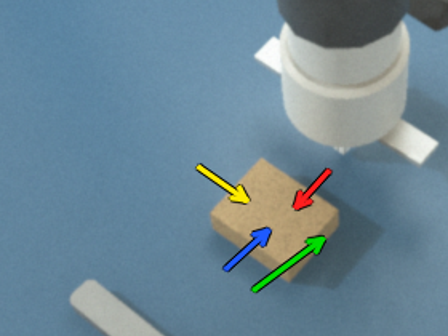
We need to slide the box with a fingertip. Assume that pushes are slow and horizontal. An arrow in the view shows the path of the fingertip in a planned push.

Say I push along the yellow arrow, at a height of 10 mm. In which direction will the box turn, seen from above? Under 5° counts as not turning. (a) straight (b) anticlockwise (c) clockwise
a
